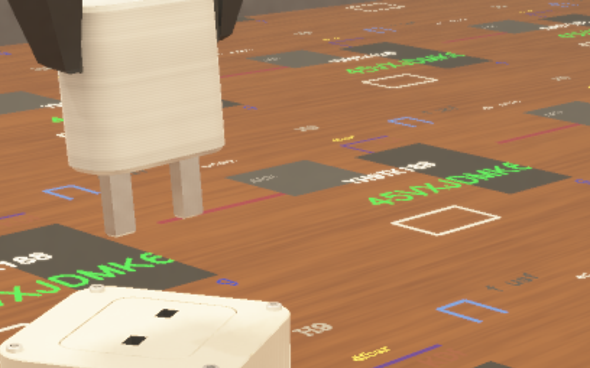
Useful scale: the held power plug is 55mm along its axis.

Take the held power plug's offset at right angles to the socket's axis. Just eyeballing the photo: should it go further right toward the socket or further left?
It should go further left.
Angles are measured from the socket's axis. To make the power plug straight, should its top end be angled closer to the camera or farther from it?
It should be angled closer to the camera.
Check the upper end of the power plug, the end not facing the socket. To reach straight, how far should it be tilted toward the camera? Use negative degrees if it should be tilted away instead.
1.9°
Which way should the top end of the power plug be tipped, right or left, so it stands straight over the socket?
It should be tipped right.
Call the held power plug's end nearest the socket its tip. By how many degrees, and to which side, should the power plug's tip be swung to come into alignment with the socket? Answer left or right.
3.4 degrees, left
